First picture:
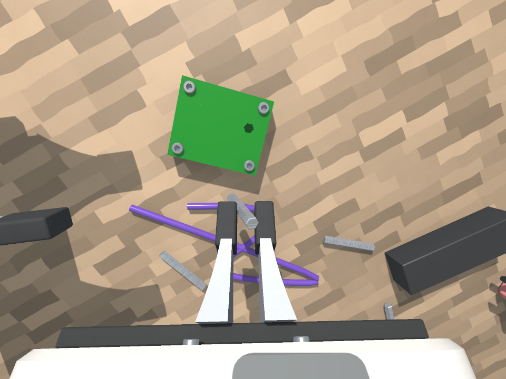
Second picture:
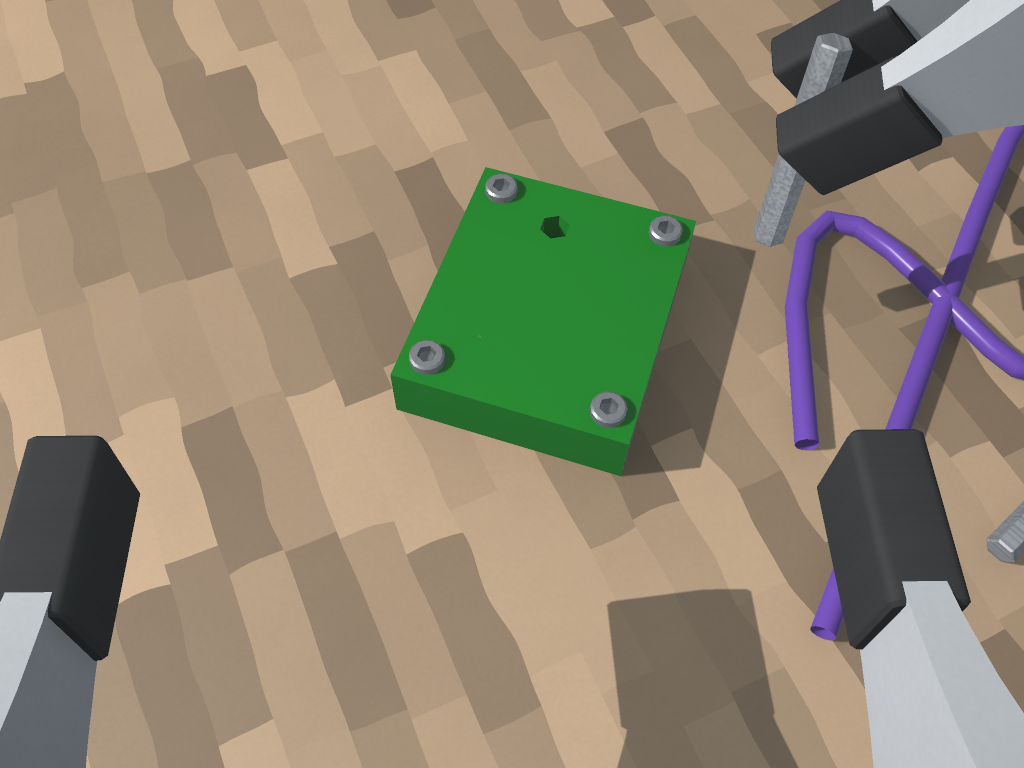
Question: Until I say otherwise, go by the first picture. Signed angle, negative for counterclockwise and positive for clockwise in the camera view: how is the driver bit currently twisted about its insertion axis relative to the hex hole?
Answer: -14°

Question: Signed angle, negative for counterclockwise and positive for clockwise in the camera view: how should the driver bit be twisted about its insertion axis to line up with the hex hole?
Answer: 14°

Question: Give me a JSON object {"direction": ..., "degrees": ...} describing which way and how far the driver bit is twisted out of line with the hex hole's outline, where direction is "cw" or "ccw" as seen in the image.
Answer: {"direction": "ccw", "degrees": 14}

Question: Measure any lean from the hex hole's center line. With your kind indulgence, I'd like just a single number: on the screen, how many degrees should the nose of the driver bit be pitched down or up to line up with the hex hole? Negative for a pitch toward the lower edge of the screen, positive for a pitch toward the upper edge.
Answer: -3°

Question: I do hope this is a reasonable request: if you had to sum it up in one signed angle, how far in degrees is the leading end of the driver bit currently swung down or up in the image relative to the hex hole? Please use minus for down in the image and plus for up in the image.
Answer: +3°

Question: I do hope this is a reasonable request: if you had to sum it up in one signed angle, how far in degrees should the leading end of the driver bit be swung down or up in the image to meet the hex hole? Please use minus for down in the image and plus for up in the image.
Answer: -3°

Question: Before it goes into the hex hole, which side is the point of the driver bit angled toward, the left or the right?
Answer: It's angled toward the left.

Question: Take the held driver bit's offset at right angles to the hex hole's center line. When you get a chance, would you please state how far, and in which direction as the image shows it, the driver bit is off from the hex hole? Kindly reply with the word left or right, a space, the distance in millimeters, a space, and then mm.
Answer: left 11.5 mm

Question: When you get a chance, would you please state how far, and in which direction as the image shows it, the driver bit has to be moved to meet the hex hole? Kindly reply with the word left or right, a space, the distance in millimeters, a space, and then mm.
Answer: right 11.5 mm

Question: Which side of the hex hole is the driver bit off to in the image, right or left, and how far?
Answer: Left, 11.5 mm

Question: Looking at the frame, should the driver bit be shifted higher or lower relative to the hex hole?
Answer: Higher

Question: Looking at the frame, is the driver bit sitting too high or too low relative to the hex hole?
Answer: Too low

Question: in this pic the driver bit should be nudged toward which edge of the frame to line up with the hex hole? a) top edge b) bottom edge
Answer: a
